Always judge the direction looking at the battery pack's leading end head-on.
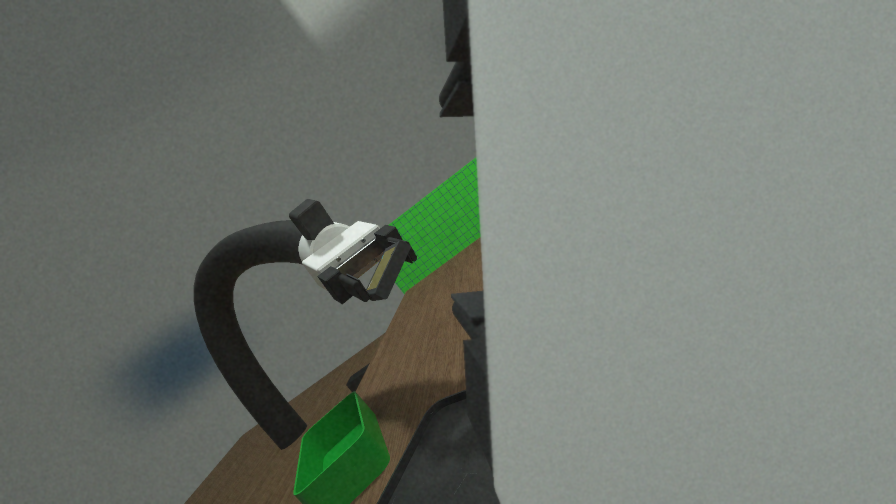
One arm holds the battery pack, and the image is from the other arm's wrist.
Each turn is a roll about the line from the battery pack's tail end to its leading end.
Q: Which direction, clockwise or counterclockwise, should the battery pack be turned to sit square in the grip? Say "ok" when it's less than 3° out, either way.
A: Clockwise

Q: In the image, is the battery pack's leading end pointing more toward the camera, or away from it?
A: Toward
